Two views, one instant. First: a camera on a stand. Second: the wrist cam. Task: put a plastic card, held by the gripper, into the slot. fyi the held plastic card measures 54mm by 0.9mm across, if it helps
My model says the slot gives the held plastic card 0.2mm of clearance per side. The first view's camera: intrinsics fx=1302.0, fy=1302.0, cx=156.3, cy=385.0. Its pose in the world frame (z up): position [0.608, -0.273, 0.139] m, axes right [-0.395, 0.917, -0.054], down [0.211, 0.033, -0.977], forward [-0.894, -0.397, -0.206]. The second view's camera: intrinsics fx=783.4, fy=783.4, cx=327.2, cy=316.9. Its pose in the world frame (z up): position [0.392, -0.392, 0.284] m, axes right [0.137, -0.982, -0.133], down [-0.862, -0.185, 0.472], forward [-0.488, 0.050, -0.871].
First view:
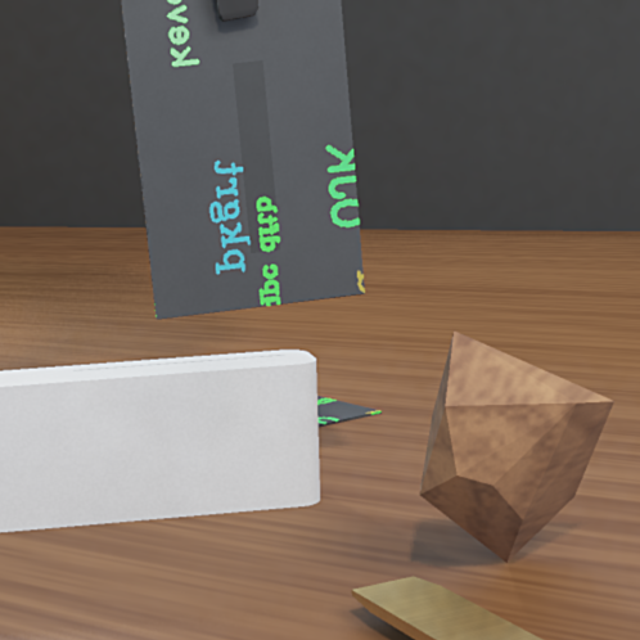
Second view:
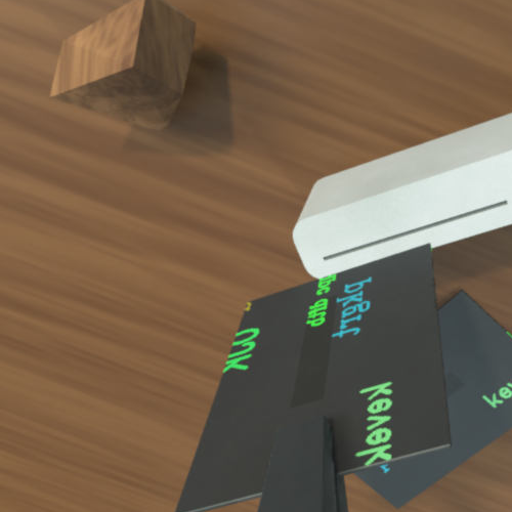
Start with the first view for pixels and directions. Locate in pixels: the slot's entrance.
(180, 362)
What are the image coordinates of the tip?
(261, 306)
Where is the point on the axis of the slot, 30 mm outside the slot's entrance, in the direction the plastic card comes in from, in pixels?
(173, 244)
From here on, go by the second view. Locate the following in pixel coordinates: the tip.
(336, 274)
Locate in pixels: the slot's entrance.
(412, 231)
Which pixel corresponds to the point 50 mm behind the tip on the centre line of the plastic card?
(322, 373)
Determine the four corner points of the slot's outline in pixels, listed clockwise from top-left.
(326, 256), (502, 201), (504, 205), (327, 259)
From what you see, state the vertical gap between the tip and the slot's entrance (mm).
13 mm
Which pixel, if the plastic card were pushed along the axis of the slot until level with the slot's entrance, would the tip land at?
(342, 255)
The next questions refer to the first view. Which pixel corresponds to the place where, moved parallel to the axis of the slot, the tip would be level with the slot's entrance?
(263, 356)
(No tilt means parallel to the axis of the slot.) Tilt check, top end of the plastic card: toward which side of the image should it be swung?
Right
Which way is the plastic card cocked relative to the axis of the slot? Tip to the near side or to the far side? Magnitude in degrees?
Near side, 2 deg
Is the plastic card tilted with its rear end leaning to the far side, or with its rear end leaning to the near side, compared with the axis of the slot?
Far side
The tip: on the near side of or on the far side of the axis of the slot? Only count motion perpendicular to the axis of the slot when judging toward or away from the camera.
Far side
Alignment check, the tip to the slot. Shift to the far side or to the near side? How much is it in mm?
Near side, 4 mm
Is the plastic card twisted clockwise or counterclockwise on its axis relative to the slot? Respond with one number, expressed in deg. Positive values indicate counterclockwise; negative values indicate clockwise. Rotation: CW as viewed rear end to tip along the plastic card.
0
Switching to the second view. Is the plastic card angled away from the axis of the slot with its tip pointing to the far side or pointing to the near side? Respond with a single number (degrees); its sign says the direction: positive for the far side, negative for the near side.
0
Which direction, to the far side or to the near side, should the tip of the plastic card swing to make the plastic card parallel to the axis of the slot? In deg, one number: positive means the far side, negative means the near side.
0
